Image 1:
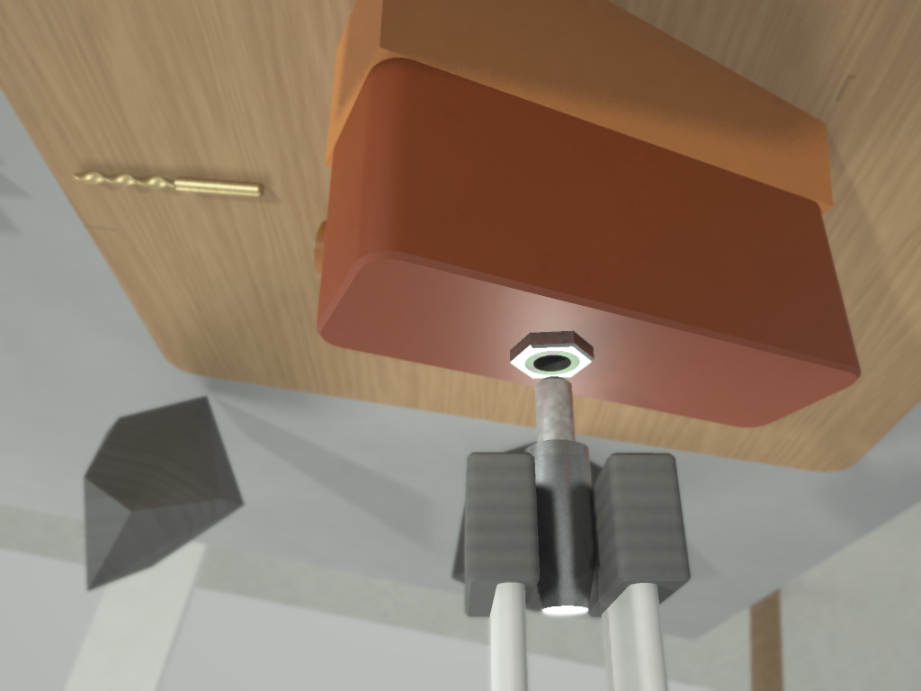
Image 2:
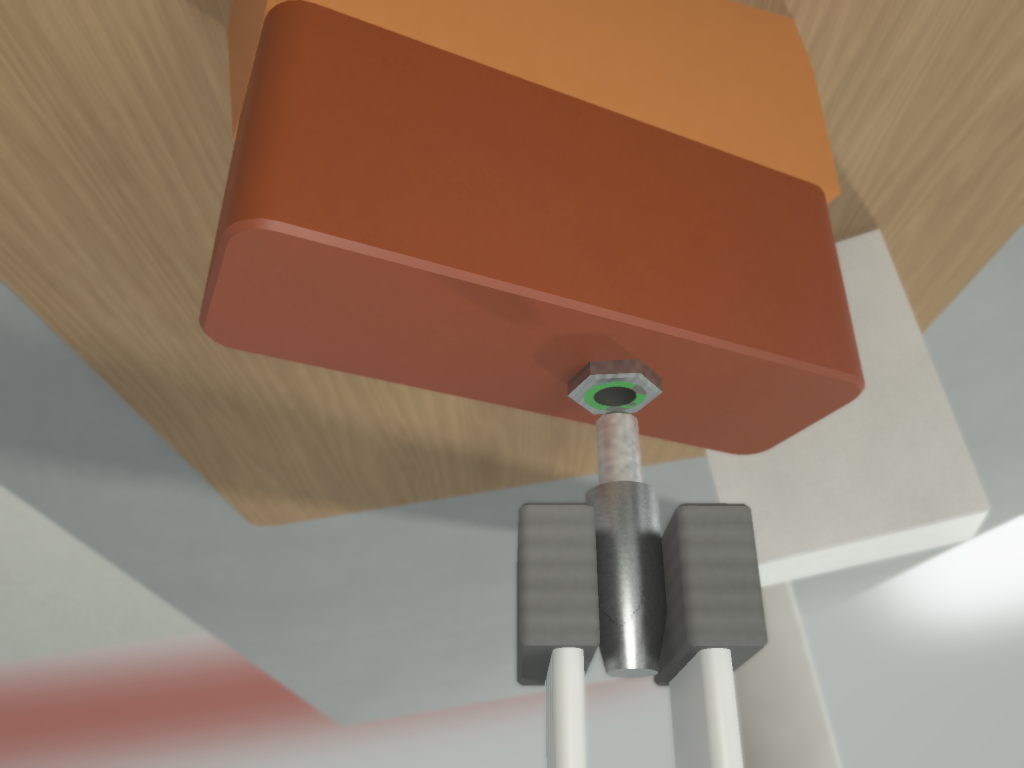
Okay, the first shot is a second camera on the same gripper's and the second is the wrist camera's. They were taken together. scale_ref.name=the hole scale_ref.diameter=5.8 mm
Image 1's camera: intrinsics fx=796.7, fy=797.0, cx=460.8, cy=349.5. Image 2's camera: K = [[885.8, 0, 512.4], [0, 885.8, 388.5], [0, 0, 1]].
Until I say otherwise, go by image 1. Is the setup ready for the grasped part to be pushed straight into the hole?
Yes. It's lined up and straight, so push it straight in.
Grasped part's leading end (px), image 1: x=553, y=381
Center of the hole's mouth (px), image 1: x=552, y=363
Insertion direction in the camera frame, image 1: [0.00, -0.89, 0.46]
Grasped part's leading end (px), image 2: x=616, y=416
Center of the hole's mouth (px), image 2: x=615, y=396
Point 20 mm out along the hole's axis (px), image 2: x=623, y=540
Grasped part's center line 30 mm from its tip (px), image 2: x=630, y=648
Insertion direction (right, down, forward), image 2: [0.00, -0.88, 0.48]
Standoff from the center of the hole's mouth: 3.0 mm
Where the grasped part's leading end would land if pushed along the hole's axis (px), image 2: x=615, y=396
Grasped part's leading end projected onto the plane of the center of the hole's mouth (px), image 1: x=552, y=363

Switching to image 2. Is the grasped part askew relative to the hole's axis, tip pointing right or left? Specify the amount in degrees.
0°
